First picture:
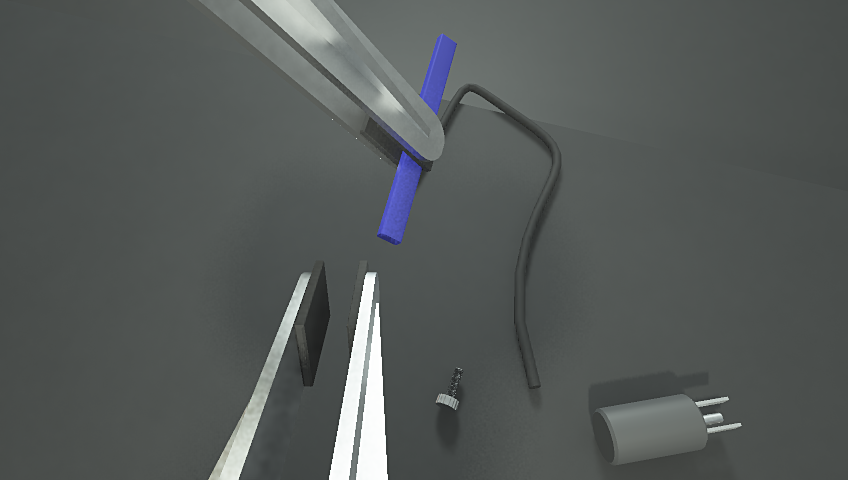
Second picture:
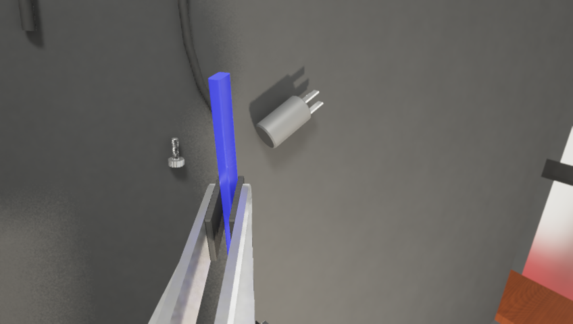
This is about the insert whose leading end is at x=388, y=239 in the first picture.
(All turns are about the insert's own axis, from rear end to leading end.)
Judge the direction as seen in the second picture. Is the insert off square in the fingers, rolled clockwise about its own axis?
Yes

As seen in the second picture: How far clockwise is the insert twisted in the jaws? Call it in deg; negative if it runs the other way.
18

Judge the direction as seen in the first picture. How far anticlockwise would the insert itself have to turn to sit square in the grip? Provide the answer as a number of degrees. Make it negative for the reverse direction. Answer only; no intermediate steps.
-18

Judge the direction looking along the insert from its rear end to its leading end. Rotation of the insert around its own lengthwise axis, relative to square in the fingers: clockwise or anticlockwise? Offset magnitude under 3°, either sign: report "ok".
Clockwise
